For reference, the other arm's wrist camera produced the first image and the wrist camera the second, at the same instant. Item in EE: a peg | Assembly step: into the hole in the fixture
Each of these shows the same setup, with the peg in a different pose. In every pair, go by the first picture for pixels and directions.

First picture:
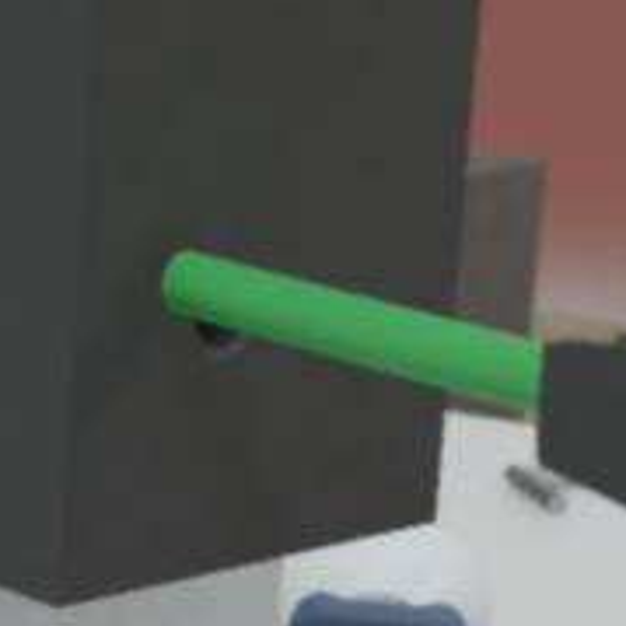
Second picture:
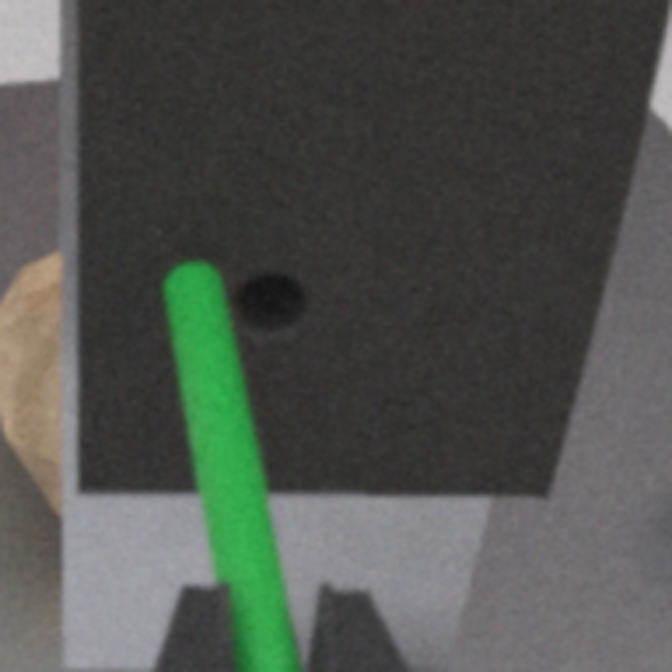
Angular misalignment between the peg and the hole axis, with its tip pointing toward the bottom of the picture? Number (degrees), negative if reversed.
-2
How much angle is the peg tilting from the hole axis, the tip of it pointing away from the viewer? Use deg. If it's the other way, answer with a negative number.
-4
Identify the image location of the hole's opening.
x=227, y=312
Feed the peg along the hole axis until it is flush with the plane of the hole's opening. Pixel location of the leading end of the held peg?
x=168, y=278

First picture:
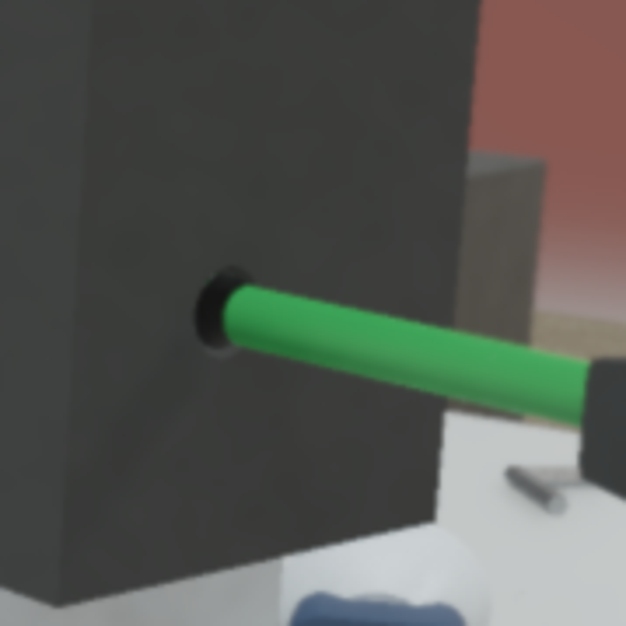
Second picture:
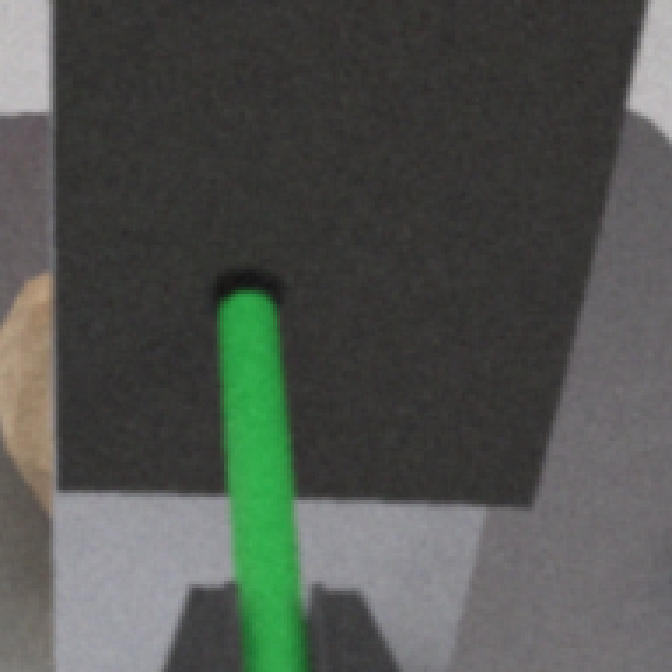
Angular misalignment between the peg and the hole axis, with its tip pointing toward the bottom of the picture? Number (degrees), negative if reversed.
0
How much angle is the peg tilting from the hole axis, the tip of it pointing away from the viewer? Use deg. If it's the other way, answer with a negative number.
0
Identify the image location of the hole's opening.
x=227, y=312
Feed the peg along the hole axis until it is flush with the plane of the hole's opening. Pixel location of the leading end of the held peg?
x=227, y=312

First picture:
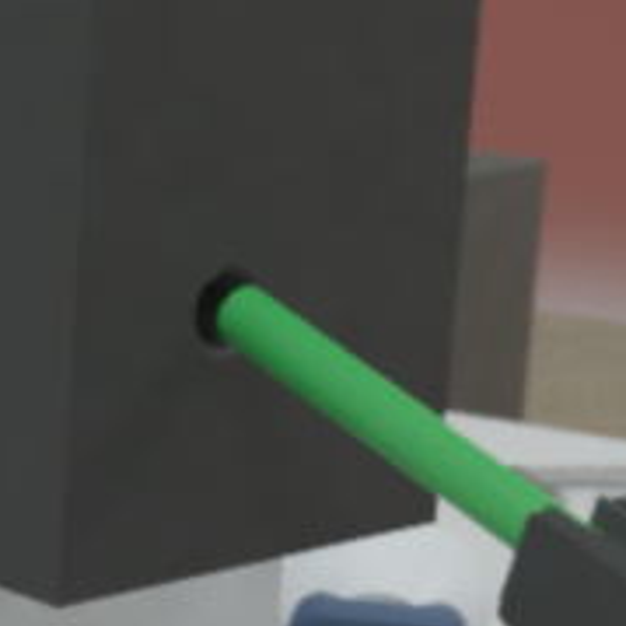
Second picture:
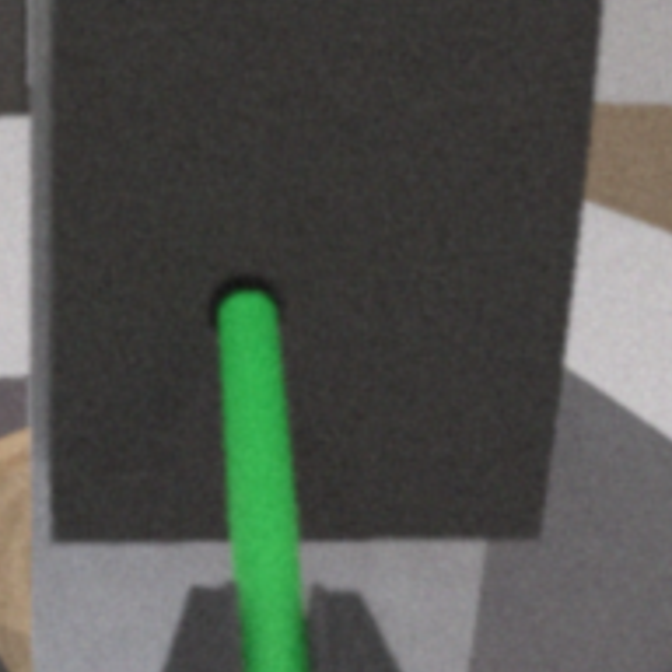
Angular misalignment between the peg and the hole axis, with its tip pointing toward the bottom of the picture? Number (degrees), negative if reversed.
-17
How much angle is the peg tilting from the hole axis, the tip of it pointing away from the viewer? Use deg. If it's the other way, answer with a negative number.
+1
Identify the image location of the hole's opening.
x=227, y=312
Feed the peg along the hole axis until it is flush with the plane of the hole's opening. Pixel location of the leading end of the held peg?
x=227, y=310

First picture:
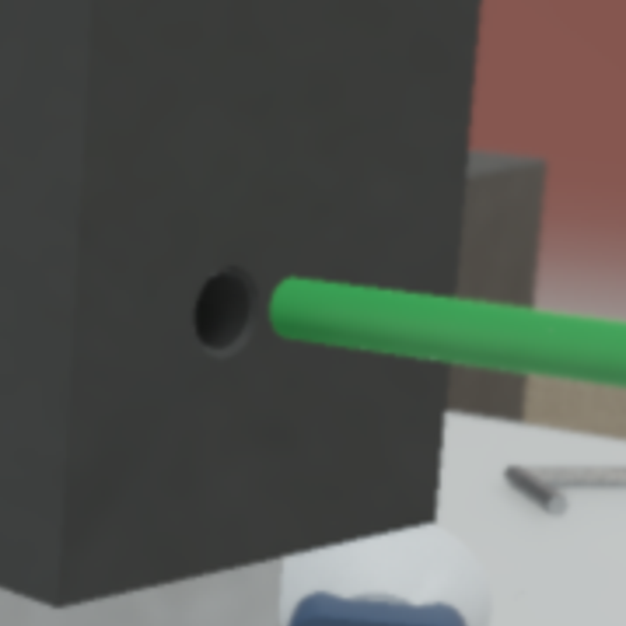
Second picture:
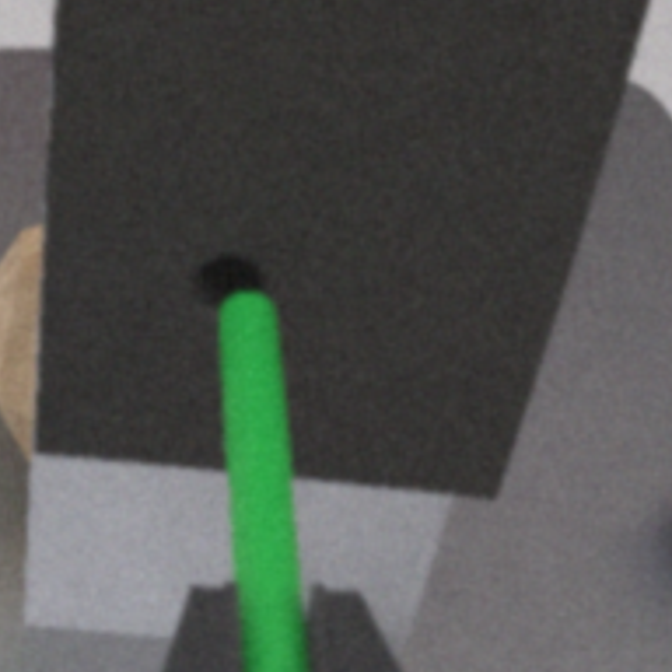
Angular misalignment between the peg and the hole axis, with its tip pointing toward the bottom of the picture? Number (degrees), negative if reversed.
+4
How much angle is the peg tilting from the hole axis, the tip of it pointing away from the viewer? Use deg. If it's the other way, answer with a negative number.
-1
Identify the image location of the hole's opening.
x=227, y=312
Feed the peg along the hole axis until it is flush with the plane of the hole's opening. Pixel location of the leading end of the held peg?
x=240, y=297

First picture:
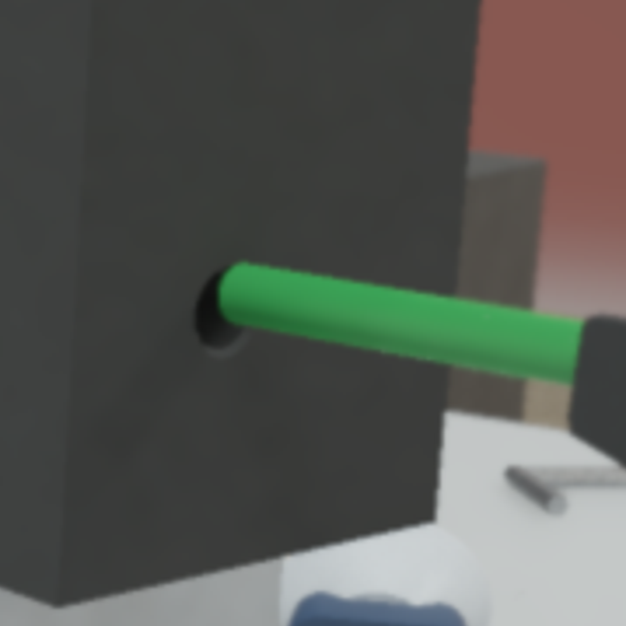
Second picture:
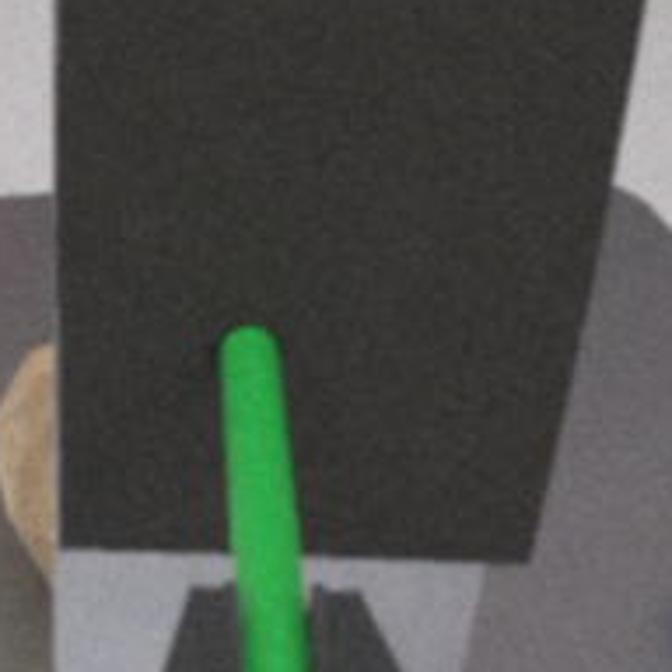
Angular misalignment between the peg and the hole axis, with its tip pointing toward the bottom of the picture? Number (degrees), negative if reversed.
+2
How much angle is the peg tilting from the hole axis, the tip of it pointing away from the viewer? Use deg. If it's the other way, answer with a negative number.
+1
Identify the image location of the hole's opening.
x=227, y=312
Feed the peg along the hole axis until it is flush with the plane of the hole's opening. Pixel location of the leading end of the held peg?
x=229, y=291
